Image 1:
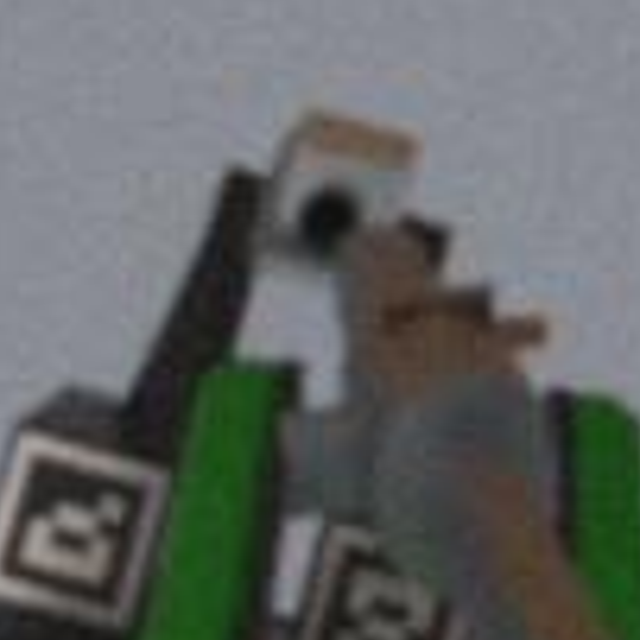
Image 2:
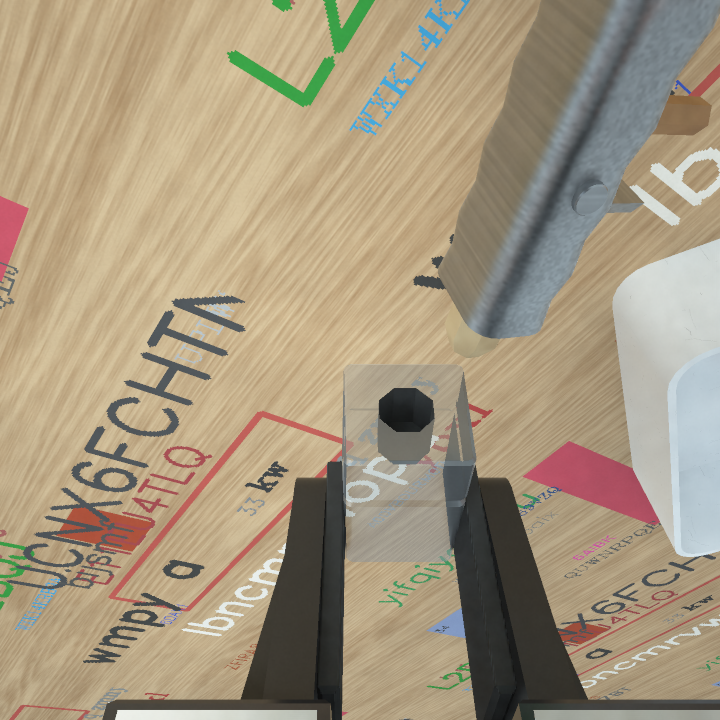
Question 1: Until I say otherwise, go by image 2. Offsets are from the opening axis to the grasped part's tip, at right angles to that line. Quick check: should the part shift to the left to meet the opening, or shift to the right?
It should shift to the left.
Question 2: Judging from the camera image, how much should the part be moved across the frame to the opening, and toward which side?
4.8 mm toward the left
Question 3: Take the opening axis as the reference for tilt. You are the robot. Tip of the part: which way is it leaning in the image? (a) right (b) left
b
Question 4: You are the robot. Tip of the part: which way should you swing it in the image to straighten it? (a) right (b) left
a
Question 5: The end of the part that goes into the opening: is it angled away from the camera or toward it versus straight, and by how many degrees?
Toward the camera, 3°
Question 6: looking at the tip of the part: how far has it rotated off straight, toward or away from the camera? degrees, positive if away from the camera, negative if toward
-3°
